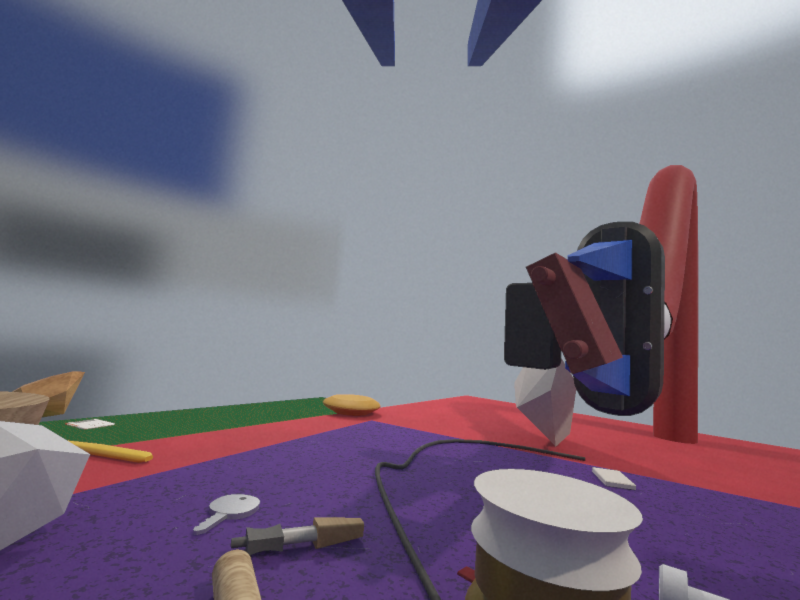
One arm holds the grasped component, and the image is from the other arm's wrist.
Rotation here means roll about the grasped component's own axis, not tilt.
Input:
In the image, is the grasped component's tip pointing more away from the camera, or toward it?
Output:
toward
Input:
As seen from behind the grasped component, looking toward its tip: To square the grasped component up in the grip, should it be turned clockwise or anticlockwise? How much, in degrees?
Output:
anticlockwise, 24°
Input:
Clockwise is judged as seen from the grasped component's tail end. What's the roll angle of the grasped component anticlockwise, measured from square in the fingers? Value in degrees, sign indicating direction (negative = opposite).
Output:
-24
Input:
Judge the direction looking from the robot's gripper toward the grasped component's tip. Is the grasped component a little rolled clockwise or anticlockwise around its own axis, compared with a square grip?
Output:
clockwise
